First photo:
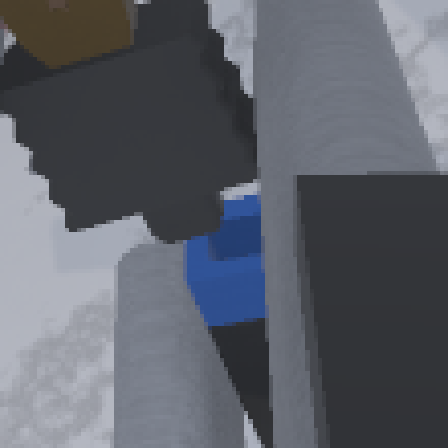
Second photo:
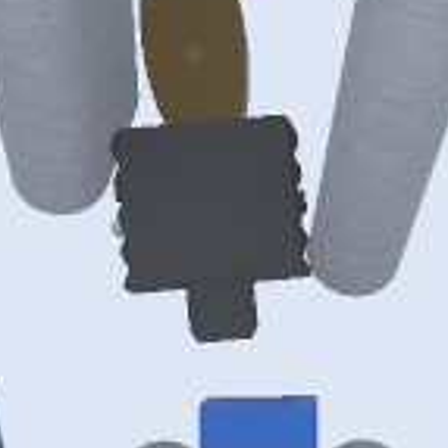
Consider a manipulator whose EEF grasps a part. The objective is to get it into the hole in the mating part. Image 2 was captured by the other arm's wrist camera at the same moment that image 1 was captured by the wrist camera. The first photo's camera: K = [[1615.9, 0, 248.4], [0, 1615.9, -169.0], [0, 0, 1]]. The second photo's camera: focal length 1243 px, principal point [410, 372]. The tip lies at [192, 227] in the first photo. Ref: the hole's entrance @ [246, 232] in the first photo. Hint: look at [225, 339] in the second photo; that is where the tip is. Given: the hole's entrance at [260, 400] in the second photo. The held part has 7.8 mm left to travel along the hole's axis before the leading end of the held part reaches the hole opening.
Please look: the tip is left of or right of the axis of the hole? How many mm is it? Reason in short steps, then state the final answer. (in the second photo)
Tip at [225, 339], hole at [260, 400]
Gap along the axis ≈ 7.8 mm
Pushed straight in, it lands at [226, 404]
Its miss has a component of 33.9 px left
Scale that way ≈ 8.39 px/mm
Offset = 33.9 / 8.39 = 4.0 mm
So: 4.0 mm left

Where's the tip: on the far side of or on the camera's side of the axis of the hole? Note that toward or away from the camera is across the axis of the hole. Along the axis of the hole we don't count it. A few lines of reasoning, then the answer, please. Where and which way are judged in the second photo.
The second photo: tip at [225, 339], hole at [260, 400]
The first photo: tip at [192, 227], hole at [246, 232]
Let g be the gap along the axis, d the offset away from the second photo's camera, and s the offset to the right in the second photo
s ≈ -4.0 mm
In the second photo it looks 7.2 mm out along the axis: 0.99 g + 0.11 d = 7.2
In the first photo it looks 2.7 mm out along the axis: 0.66 g + 0.74 d - 0.15 s = 2.7
Solving: g = 7.7 mm, d = -4.1 mm
So: camera's side

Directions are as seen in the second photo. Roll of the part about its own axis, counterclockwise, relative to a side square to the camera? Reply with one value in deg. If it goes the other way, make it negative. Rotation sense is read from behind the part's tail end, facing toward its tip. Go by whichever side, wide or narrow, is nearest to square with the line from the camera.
-5

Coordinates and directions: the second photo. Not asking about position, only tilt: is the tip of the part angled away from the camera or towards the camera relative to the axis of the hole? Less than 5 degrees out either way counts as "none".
towards
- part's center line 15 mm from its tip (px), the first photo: [136, 119]
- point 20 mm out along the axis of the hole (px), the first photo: [194, 108]
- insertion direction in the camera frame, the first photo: [0.26, 0.77, 0.58]
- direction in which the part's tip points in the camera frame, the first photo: [0.35, 0.82, 0.45]
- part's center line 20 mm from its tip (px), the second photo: [208, 173]
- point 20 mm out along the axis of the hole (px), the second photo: [258, 236]
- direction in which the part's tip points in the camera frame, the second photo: [0.10, 0.99, -0.04]
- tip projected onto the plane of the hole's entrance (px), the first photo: [213, 273]
